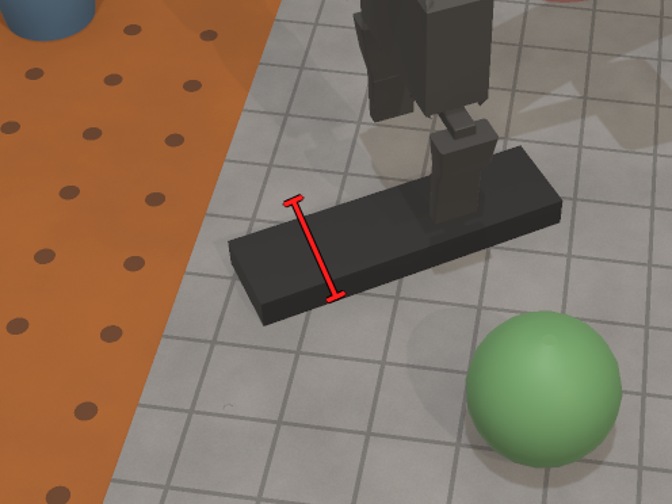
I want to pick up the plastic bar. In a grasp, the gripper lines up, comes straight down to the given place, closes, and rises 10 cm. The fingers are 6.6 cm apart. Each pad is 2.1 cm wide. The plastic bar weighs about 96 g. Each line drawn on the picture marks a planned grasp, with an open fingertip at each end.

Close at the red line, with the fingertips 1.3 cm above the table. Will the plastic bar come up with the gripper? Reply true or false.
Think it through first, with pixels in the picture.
Open fingertips: (293, 200) and (335, 296)
Way in: clear.
The fingers overlap it by 0.3 cm from their tips.
Width at the pads: 4.4 cm
Once gripped, the pads press on it head-on.
Weight: about 96 g
Center of mass: (398, 231), 4.3 cm horizontally from the middle of where it's gripped
The pads can hold that.
Answer: true
